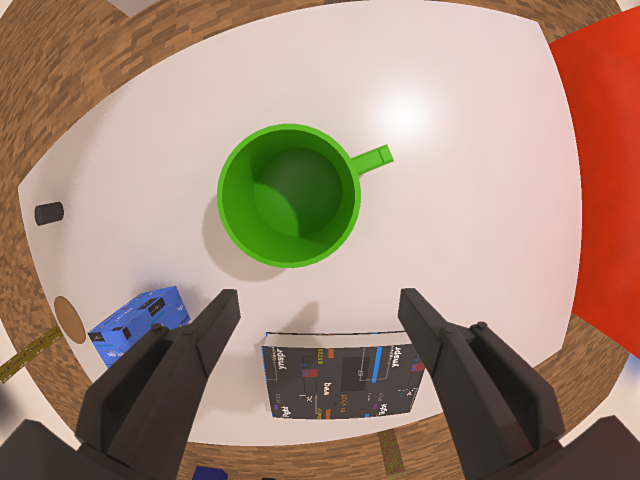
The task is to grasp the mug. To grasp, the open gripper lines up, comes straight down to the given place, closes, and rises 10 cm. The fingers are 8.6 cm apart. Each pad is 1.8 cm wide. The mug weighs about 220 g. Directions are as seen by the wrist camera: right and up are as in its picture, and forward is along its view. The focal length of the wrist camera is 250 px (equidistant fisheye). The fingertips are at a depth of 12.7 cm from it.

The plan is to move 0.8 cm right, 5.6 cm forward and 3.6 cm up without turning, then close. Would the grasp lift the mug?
No

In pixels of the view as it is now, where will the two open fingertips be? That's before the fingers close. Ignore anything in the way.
(272, 238) and (387, 237)

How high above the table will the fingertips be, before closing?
4.5 cm

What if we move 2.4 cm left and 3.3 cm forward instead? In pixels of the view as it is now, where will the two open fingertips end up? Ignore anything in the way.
(221, 290) and (348, 292)

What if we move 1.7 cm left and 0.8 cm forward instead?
(216, 299) and (366, 301)

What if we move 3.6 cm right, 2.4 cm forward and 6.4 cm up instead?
(307, 192) and (438, 195)

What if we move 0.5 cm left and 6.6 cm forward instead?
(259, 283) and (367, 283)
